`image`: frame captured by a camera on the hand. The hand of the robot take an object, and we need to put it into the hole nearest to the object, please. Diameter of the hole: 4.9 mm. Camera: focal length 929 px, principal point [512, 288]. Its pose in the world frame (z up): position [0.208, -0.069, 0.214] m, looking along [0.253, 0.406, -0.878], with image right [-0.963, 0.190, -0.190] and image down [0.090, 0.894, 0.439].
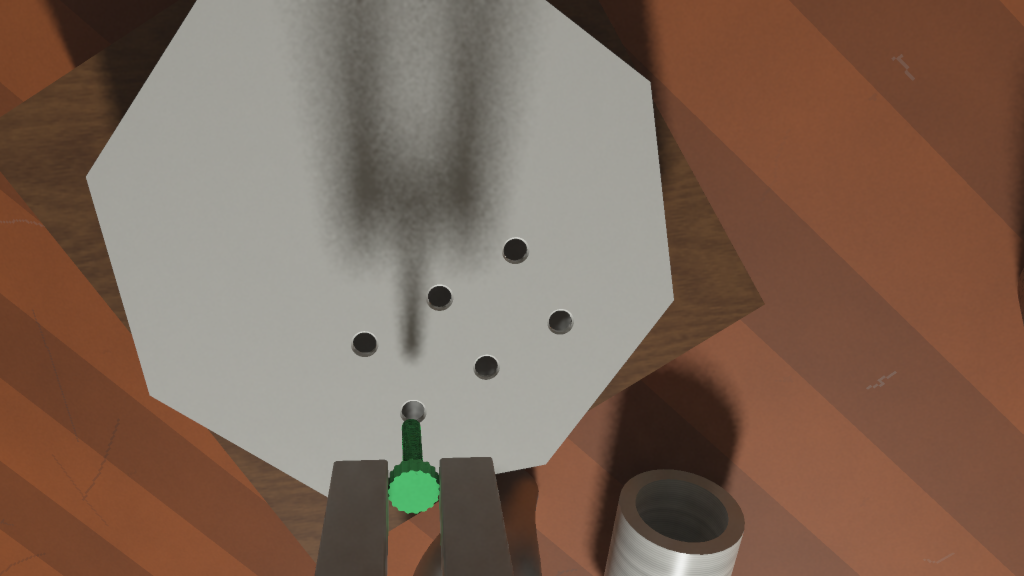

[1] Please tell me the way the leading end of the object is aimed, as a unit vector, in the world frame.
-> [0.31, -0.01, -0.95]
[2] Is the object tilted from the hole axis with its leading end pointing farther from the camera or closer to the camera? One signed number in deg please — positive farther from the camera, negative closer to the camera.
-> -7.4
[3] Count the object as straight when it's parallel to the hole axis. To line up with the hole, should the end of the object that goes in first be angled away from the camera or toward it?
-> away
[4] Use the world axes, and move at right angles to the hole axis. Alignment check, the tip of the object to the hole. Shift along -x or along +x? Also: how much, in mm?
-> 0.3 mm -x
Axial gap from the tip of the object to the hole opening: 8.3 mm
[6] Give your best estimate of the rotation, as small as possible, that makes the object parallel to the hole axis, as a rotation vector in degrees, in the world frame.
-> [7, -1, 2]
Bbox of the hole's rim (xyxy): [401, 401, 424, 422]
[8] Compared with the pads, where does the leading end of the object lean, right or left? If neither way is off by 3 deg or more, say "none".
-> none
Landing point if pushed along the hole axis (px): [411, 410]
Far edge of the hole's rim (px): [413, 422]
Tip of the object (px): [411, 426]
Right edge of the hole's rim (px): [424, 411]
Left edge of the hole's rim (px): [401, 412]
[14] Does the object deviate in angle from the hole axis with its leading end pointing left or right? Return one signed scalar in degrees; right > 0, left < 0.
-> -1.2
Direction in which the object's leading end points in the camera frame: [-0.12, -0.40, 0.91]
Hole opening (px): [413, 412]
